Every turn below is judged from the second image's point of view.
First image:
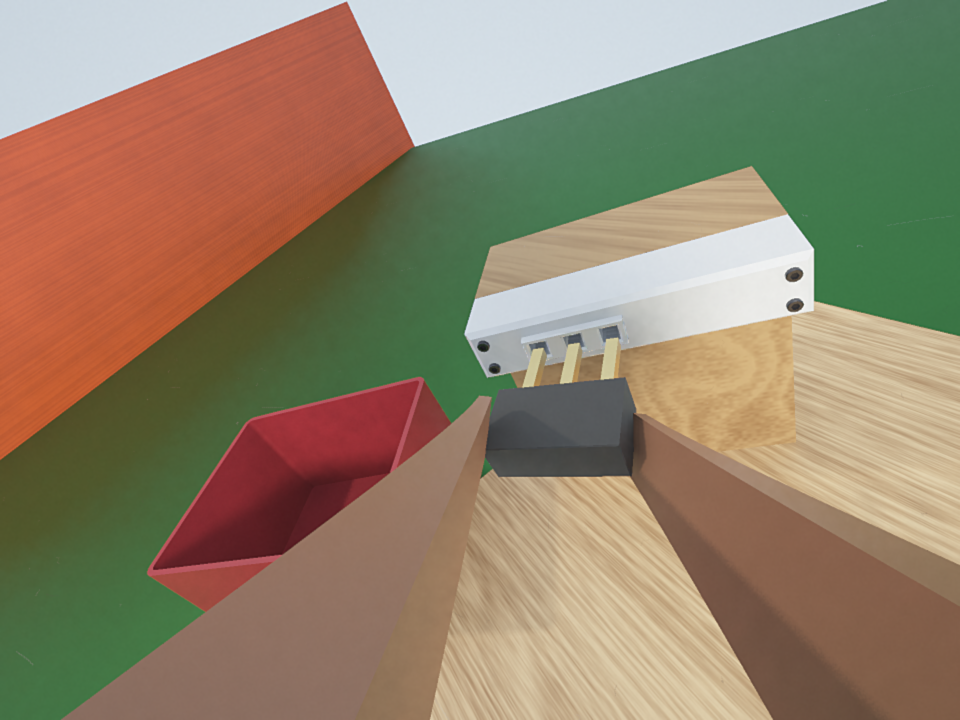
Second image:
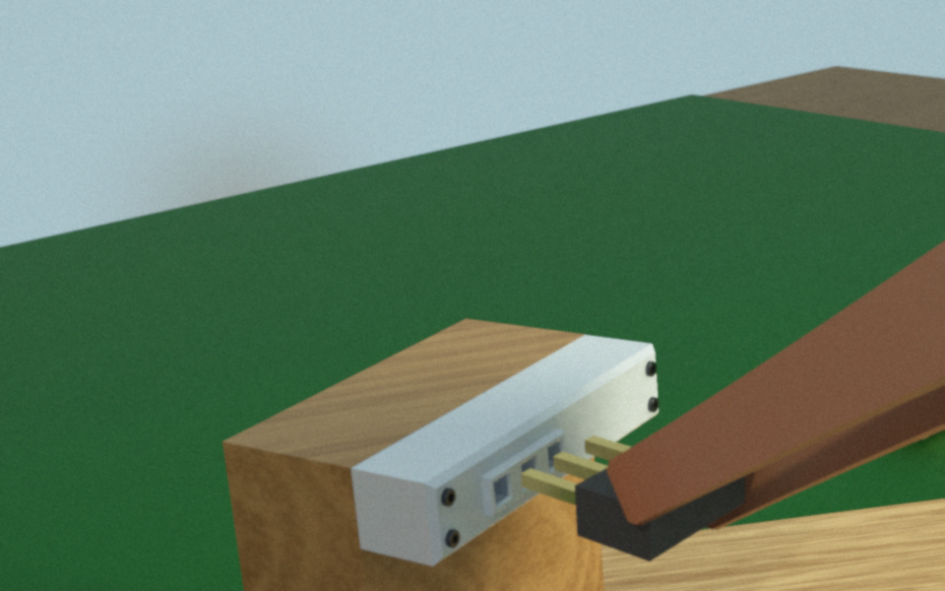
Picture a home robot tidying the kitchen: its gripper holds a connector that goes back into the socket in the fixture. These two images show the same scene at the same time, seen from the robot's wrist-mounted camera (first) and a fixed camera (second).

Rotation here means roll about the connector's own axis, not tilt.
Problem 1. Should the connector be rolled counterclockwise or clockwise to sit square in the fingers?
clockwise

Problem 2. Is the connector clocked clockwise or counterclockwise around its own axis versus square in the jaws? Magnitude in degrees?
counterclockwise, 27 deg
